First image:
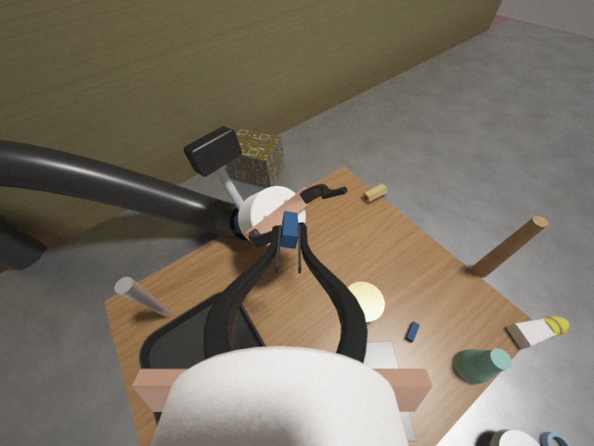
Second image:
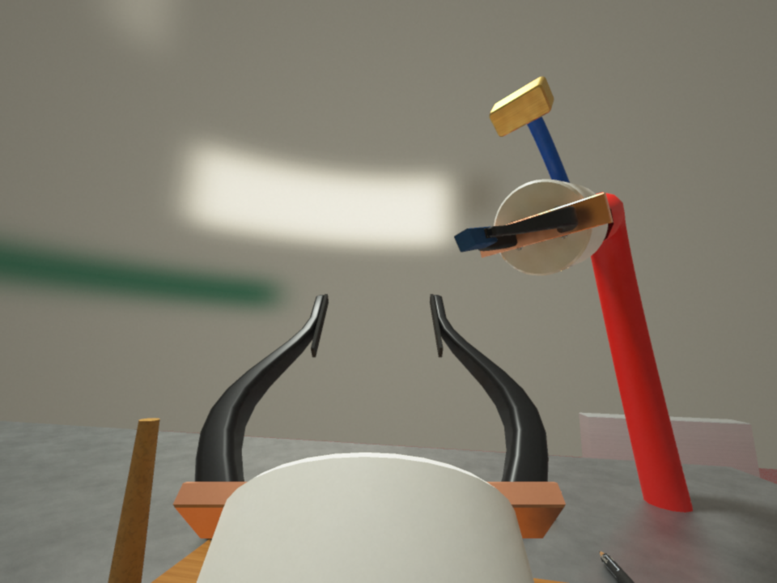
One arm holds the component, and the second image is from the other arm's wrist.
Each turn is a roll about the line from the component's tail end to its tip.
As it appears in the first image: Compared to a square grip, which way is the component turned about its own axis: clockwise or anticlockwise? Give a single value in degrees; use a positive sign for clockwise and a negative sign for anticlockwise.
11
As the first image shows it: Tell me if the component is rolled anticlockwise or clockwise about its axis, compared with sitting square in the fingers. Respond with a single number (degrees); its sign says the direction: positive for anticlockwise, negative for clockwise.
-11
